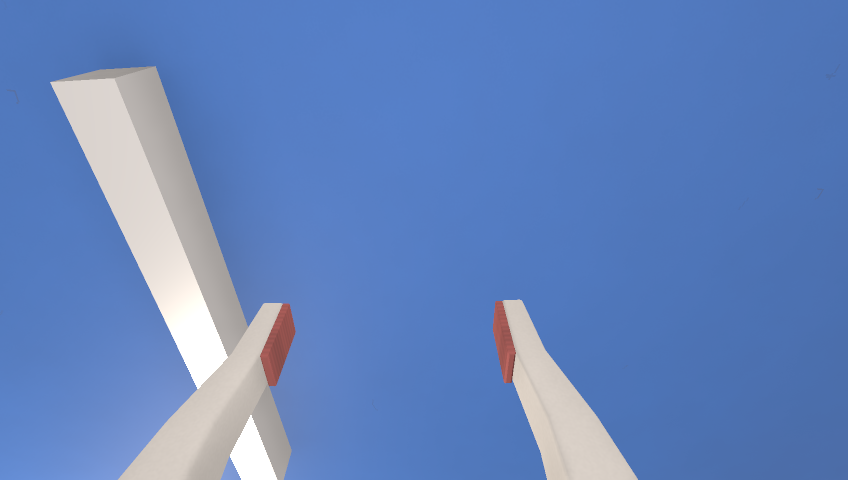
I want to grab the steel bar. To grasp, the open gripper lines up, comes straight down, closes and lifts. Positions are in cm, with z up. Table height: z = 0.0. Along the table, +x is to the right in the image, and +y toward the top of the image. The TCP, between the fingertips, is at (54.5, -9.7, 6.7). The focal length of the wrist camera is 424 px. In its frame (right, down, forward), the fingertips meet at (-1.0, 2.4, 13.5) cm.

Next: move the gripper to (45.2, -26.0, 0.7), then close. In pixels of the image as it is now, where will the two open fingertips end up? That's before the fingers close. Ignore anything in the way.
(209, 452) and (310, 451)

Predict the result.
It swings in the fingers, since they grip too far from its center of mass.

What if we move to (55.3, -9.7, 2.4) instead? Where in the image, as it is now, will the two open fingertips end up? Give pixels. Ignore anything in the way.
(339, 247) and (497, 245)

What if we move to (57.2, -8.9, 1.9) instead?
(385, 225) and (542, 223)

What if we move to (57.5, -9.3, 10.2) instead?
(376, 401) and (639, 397)

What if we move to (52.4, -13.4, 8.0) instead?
(236, 429) and (427, 426)
